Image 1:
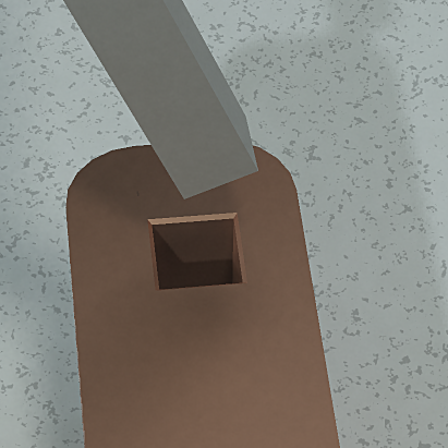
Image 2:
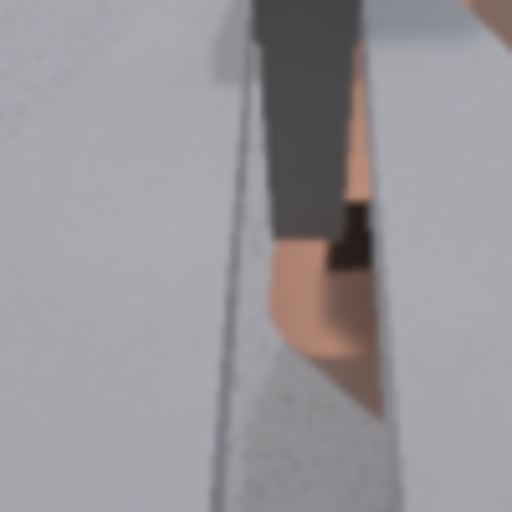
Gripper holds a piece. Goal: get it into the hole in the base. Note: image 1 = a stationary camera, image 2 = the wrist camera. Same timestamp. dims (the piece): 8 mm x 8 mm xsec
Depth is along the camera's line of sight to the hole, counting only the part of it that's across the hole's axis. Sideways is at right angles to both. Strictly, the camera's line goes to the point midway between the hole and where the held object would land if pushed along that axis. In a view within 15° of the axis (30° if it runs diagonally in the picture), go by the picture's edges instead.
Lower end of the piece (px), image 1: (215, 157)
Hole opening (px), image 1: (196, 251)
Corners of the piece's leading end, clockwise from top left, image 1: (173, 144), (245, 116), (258, 170), (184, 199)
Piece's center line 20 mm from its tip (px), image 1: (137, 22)
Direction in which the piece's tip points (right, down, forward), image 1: [0.32, 0.59, 0.74]
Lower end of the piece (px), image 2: (307, 208)
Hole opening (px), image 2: (362, 234)
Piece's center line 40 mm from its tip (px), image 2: (307, 44)
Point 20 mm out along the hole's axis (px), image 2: (301, 163)
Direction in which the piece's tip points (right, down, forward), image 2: [0.00, 0.48, 0.88]
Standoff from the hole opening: 12.6 mm
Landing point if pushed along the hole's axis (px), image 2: (345, 250)
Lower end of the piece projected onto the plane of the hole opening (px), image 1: (214, 235)
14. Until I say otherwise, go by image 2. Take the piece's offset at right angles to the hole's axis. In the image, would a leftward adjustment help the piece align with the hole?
No
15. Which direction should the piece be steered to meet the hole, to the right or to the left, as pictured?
It should be steered to the right.
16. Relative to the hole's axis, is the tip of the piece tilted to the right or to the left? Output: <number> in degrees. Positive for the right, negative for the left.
-14
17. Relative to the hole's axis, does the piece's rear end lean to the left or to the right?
Right
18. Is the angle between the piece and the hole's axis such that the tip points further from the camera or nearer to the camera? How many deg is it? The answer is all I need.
Further, 17°
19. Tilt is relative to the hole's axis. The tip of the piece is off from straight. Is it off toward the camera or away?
away
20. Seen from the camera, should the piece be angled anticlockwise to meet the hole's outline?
No
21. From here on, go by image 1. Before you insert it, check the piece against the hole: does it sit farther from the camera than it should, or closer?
Farther
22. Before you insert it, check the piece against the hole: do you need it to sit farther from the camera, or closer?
Closer
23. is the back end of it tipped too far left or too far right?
left
